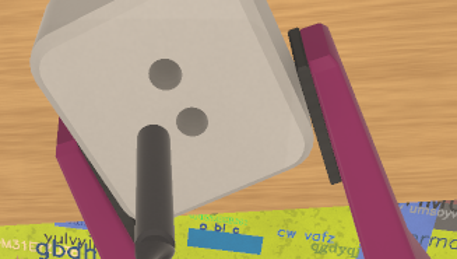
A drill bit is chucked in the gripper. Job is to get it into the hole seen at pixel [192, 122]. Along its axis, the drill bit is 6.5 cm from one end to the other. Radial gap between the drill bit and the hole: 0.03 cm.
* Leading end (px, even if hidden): (153,138)
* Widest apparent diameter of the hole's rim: 32 px
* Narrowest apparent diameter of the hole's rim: 29 px
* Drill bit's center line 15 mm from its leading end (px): (154,189)
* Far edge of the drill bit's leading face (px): (153,150)
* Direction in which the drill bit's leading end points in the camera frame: [-0.08, -0.65, 0.76]
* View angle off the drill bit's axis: 27°
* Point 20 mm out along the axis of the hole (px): (191,185)
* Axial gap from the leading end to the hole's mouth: 20 mm
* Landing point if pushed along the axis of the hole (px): (158,77)
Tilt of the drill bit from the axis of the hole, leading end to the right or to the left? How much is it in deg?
3° left
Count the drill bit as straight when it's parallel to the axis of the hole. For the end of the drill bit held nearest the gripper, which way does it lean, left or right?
right
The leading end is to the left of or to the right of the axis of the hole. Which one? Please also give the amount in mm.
6 mm left
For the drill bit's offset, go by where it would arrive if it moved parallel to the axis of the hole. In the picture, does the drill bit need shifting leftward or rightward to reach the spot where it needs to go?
It needs shifting rightward.
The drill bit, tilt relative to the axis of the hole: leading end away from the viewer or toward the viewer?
Away
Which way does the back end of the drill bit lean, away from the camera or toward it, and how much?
Toward the camera, 3 degrees.
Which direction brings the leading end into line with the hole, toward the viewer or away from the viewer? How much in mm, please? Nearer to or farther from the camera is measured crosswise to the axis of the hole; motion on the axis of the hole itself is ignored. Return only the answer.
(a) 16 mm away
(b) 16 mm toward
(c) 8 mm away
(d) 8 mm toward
c
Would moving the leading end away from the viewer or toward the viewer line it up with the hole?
Away
